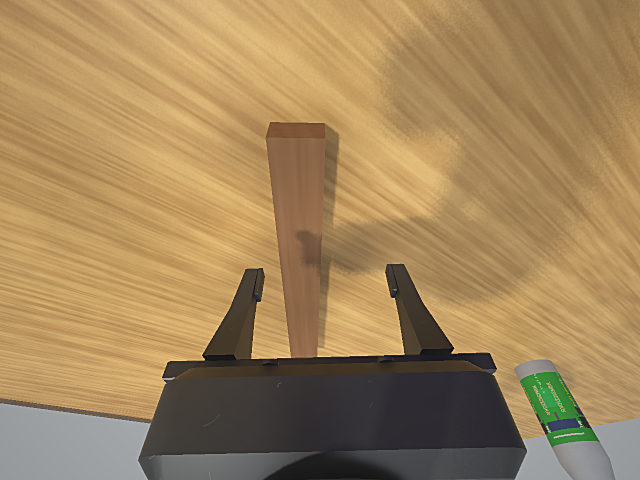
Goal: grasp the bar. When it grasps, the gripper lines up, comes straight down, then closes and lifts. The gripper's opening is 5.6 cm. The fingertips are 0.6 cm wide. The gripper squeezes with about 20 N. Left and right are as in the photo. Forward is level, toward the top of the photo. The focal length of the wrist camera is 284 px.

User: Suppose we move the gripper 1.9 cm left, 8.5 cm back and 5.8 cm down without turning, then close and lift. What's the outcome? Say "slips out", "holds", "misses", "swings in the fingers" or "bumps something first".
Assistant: holds

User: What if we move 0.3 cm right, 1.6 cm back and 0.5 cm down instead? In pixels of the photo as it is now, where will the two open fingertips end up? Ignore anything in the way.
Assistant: (276, 283) and (385, 279)

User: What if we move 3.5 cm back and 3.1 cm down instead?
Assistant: (278, 268) and (367, 265)

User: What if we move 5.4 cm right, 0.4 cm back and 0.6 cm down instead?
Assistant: (377, 265) and (492, 261)

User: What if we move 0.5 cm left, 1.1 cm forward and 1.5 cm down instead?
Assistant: (255, 233) and (374, 229)

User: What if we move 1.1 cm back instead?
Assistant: (267, 286) and (381, 283)

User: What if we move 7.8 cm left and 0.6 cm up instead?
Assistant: (85, 284) and (210, 280)

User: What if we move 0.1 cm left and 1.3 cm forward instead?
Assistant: (256, 252) and (387, 247)

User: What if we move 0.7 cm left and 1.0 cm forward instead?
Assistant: (245, 257) and (373, 252)
